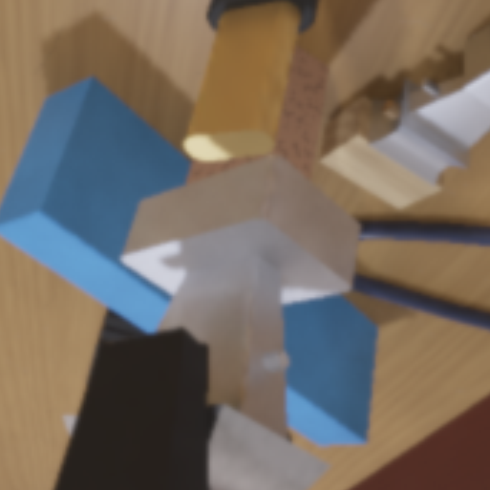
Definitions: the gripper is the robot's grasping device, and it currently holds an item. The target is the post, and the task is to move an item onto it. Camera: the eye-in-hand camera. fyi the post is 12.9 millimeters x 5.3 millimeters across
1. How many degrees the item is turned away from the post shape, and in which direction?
19.3° counterclockwise
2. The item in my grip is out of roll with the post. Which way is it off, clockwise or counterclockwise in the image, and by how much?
Counterclockwise, by 19.3°.
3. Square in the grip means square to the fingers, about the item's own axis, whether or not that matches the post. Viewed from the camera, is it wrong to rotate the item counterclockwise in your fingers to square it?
Yes
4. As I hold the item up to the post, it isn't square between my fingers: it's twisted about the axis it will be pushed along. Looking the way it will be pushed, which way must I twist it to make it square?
Clockwise
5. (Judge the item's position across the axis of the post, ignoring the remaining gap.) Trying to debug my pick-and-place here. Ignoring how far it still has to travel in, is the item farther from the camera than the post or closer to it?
Closer
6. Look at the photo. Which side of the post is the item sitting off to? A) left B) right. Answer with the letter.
B
